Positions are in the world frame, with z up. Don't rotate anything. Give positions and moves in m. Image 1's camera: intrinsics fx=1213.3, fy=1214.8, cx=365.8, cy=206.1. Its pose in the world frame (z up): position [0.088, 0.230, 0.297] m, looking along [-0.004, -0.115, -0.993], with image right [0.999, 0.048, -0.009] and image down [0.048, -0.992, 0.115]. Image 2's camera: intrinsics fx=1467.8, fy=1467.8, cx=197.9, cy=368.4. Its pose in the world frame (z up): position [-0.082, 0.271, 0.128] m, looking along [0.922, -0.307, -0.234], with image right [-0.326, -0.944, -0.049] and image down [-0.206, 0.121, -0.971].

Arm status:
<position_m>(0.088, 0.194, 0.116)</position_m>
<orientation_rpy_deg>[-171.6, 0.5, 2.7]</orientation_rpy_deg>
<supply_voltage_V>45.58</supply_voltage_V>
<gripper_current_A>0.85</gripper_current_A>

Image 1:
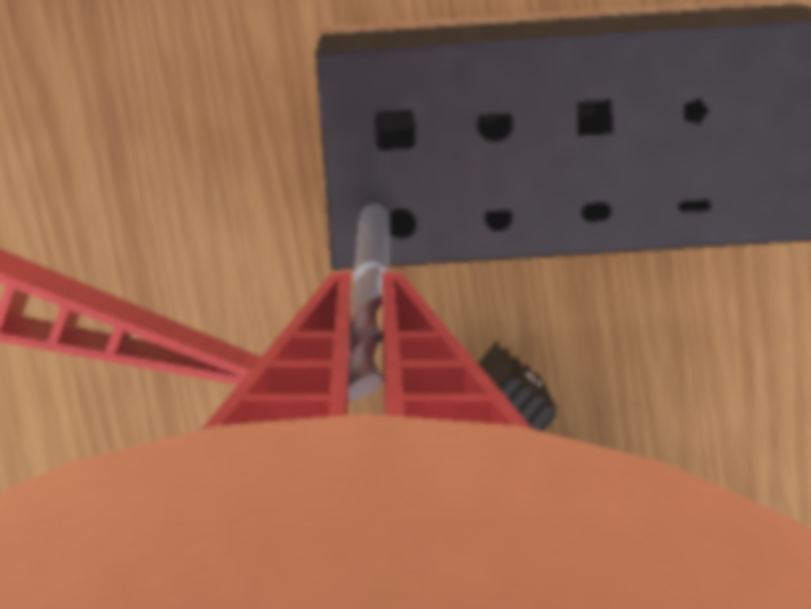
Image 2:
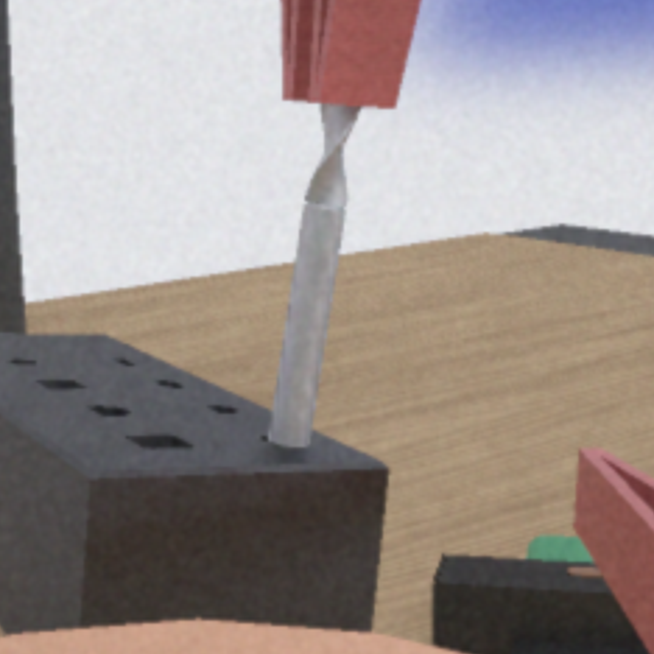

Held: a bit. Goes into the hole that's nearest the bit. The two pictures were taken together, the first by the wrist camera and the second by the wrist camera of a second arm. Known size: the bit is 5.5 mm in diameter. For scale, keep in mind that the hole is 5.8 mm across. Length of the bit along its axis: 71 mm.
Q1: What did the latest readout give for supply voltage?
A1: 45.58 V

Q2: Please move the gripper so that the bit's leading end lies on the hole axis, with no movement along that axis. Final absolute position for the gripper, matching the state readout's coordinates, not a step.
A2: (0.093, 0.193, 0.116)
